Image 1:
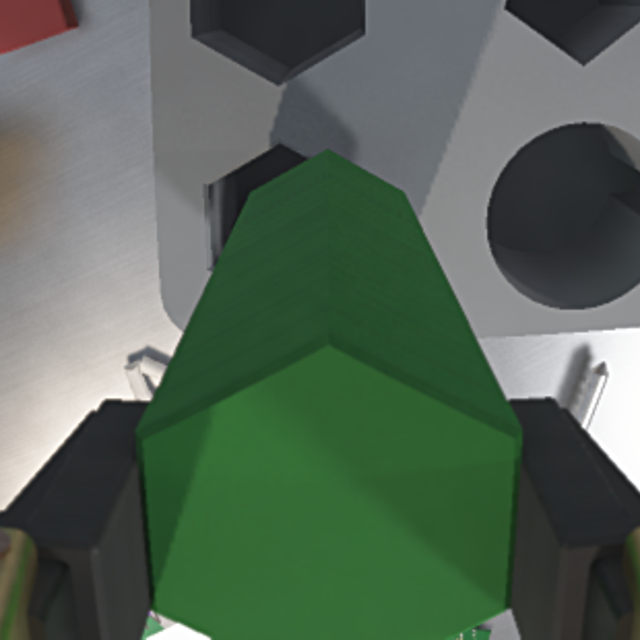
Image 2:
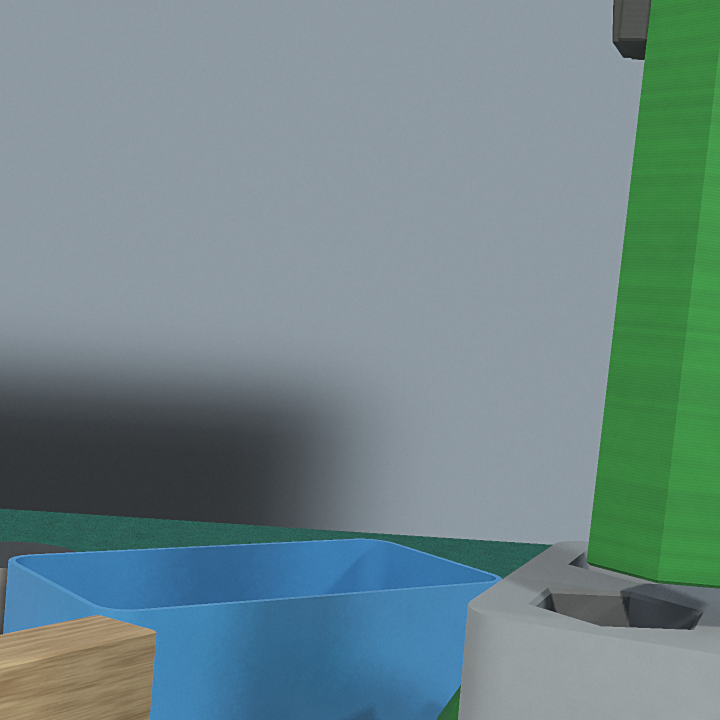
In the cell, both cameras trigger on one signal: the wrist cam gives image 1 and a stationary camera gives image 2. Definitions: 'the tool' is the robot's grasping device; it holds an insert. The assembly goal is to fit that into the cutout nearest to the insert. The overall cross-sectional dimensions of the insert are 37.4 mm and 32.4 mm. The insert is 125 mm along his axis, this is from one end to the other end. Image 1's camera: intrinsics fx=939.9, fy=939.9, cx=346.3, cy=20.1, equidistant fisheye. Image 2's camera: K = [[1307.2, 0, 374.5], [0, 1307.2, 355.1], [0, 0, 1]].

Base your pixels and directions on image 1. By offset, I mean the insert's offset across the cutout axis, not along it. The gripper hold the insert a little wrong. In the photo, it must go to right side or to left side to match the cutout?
Left side

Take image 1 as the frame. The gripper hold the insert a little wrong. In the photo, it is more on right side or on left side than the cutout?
Right side

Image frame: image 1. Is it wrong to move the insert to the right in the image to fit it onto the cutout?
Yes

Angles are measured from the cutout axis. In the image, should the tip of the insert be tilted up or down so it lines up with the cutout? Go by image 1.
up

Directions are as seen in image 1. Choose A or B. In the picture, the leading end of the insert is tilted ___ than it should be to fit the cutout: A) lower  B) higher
A
